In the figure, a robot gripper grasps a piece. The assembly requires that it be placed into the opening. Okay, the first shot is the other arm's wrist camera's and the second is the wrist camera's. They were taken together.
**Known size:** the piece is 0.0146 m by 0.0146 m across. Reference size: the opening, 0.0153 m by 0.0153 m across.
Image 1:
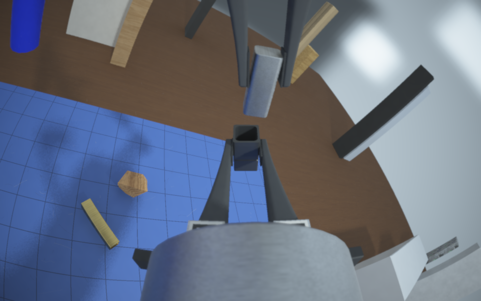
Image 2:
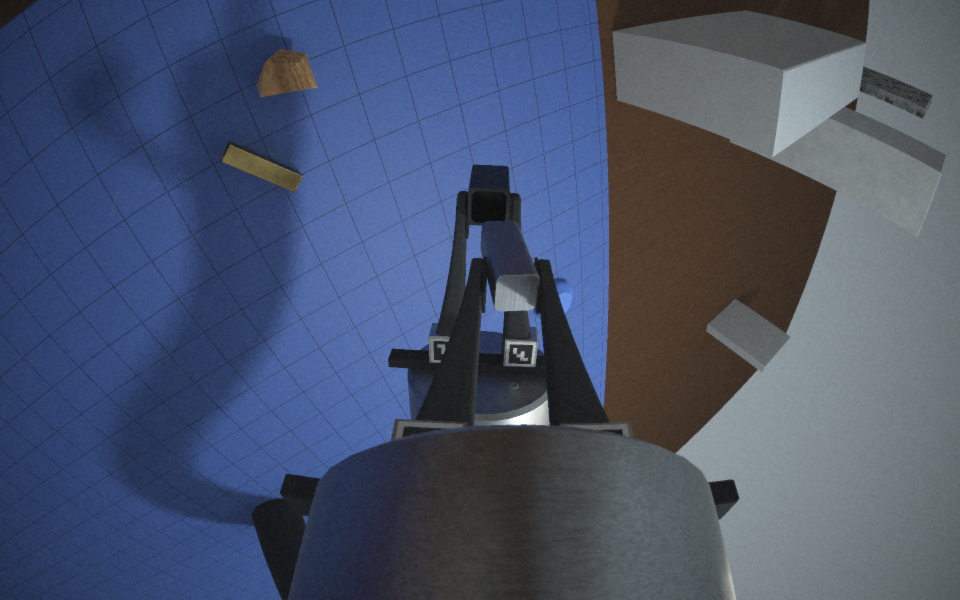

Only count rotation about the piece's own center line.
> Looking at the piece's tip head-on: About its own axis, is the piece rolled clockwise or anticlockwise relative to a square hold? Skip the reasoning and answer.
Anticlockwise
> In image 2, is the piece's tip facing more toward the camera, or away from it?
Away
